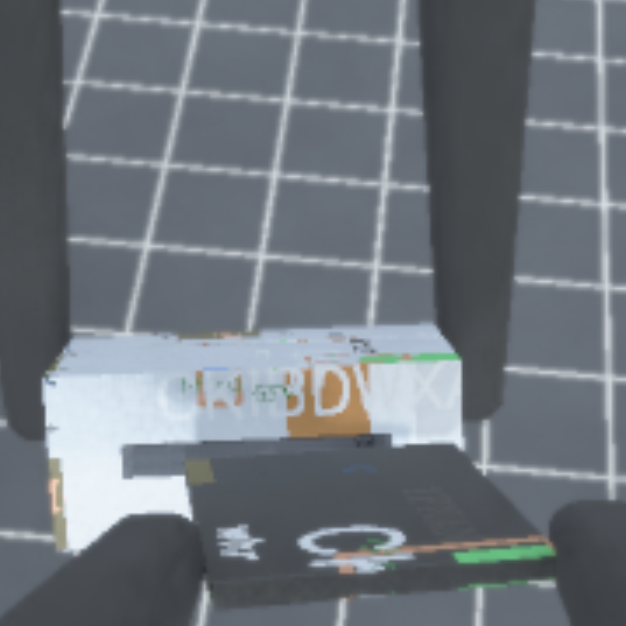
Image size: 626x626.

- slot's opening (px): (257, 455)
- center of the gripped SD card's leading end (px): (320, 461)
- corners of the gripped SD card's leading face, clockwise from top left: (183, 460), (452, 440), (452, 463), (185, 483)
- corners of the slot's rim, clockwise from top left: (120, 445), (391, 433), (392, 466), (123, 478)
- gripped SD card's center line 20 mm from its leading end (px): (358, 528)
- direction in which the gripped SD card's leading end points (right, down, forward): [-0.17, -0.22, 0.96]
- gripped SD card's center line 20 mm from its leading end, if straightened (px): (331, 526)
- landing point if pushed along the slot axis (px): (317, 444)
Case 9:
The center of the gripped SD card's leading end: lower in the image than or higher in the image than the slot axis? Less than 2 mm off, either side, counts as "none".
none
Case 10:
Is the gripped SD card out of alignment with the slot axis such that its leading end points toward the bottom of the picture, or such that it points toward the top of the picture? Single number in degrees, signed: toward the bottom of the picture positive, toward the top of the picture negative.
-1
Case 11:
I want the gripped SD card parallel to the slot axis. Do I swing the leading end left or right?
right
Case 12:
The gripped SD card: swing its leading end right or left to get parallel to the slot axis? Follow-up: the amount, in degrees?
6° right
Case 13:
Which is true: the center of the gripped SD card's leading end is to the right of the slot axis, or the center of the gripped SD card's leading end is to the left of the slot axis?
right
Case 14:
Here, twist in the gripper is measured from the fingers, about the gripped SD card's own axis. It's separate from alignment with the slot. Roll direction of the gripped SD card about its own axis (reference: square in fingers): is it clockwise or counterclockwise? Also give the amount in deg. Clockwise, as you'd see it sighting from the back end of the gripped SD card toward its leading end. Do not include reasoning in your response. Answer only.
0°
